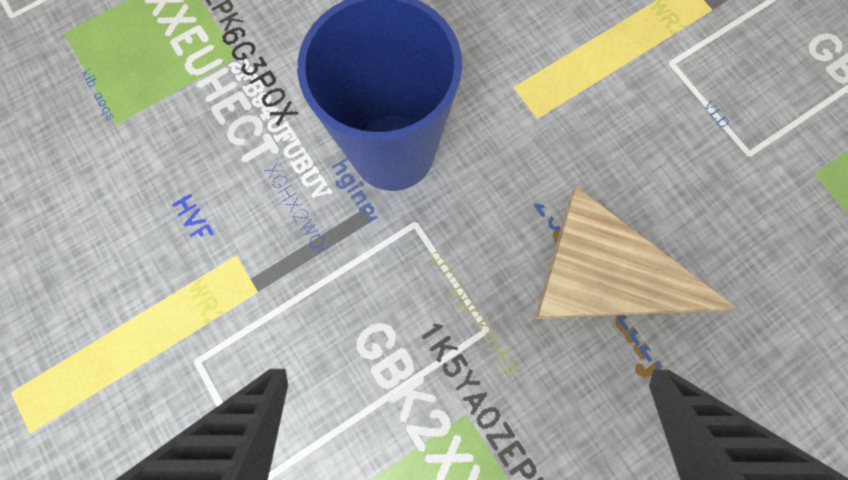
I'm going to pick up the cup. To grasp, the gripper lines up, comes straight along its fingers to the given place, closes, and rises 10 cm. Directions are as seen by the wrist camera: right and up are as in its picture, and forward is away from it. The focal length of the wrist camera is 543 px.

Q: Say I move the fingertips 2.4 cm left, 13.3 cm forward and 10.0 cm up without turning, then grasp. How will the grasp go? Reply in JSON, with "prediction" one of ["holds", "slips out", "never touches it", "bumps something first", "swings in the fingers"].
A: {"prediction": "holds"}

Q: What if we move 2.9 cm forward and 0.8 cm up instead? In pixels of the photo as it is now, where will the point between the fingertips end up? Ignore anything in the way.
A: (460, 325)

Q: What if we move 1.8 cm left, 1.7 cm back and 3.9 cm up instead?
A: (390, 216)

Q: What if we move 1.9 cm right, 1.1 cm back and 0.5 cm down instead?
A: (555, 413)

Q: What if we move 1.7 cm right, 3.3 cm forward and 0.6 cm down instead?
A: (514, 370)
